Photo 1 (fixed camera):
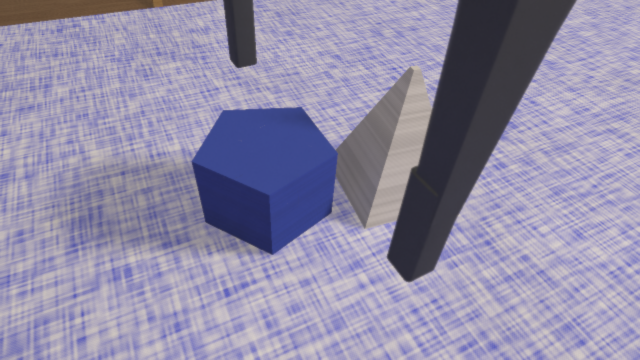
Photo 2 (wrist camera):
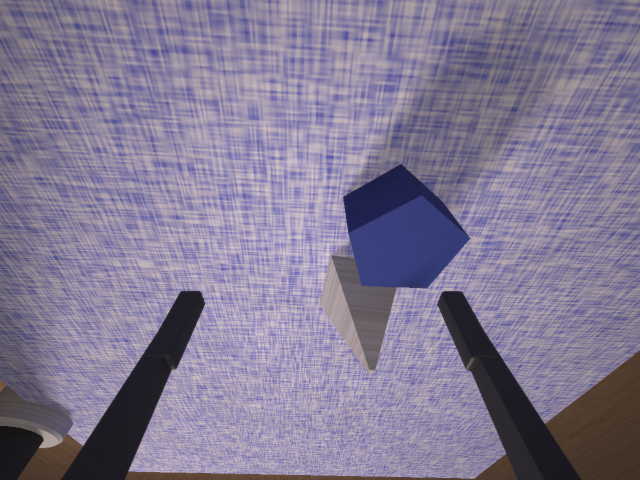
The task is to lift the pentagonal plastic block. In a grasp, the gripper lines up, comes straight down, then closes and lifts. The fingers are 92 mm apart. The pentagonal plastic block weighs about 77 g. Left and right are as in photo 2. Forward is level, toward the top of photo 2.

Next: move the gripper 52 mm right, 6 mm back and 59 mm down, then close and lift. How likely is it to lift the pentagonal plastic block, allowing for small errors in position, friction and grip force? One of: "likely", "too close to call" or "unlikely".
likely
